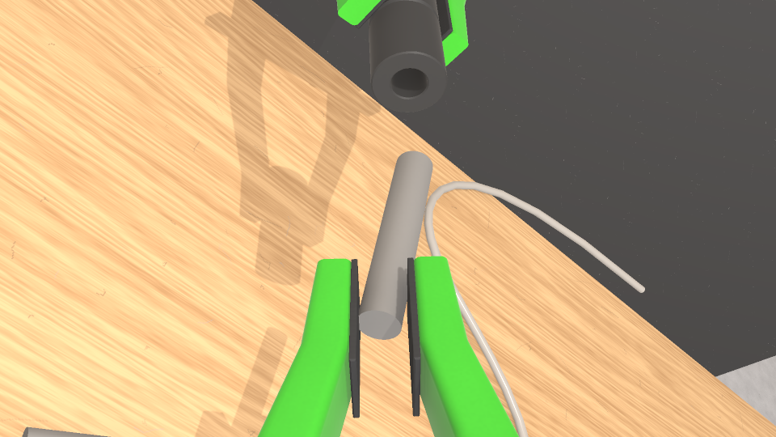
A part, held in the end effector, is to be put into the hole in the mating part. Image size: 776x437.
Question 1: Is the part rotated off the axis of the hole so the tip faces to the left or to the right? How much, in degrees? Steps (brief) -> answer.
Tip at [414, 165]
50 mm back along its center line: [380, 316]
If it were straight, that would be at [429, 331]
The difference has a component of 46.5 px to the left
At about 4.73 px/mm, that's 46.5 / 4.73 = 9.8 mm
Its rear end leans asin(9.8 / 50) = 11° that way, so its tip points to the right
Answer: Right, 11°
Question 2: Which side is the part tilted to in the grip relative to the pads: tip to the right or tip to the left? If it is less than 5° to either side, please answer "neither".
Right
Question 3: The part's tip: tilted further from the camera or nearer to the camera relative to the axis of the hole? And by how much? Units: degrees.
Further, 6°
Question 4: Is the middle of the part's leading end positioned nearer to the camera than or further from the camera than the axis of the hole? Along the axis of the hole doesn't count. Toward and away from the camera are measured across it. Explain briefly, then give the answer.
Tip at [414, 165], hole at [409, 83]
Gap along the axis ≈ 24.6 mm
Pushed straight in, it lands at [409, 103]
Its miss has a component of 19.3 px further from the camera
Scale that way ≈ 2.85 px/mm
Offset = 19.3 / 2.85 = 6.8 mm
Answer: Further
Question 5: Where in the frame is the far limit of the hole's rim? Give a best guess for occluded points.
[410, 98]
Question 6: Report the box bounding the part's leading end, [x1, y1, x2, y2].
[396, 150, 432, 179]
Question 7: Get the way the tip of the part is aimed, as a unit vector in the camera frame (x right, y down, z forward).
[0.17, -0.68, 0.71]
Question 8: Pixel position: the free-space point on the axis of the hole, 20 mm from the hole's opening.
[413, 133]
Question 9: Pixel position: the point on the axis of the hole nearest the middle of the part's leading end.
[414, 146]
